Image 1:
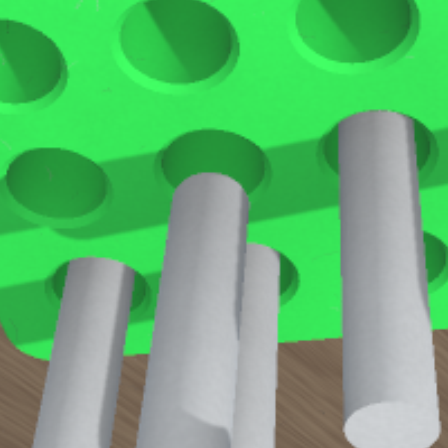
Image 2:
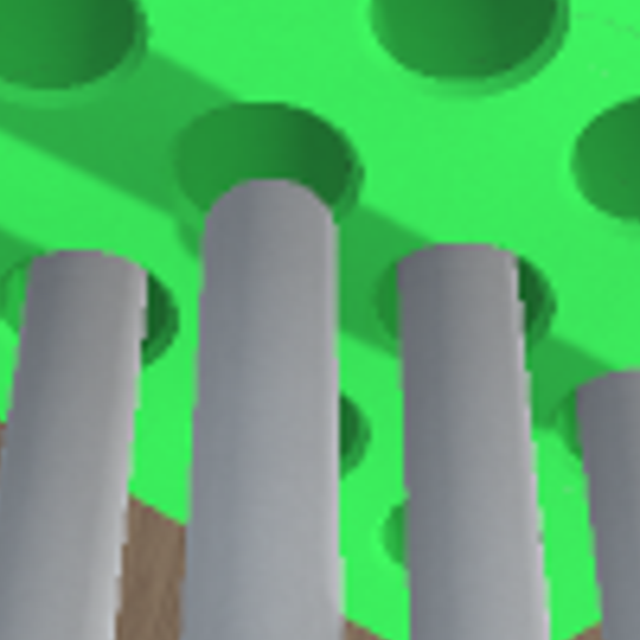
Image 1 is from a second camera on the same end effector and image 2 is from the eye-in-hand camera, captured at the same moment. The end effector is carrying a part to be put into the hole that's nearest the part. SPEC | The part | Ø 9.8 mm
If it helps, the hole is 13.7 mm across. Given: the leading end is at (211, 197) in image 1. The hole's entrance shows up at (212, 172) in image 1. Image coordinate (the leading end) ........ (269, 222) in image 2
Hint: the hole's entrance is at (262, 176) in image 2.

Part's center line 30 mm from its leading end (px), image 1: (189, 394)
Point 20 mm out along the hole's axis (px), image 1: (201, 292)
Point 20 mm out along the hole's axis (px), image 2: (254, 376)
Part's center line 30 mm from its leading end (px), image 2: (263, 550)
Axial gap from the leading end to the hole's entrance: 5 mm
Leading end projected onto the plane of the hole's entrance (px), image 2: (271, 174)
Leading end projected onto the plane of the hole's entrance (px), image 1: (214, 168)

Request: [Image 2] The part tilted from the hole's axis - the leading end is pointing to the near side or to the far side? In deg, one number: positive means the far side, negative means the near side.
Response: 1

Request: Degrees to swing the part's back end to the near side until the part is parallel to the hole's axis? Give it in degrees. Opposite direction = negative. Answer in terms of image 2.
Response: -1
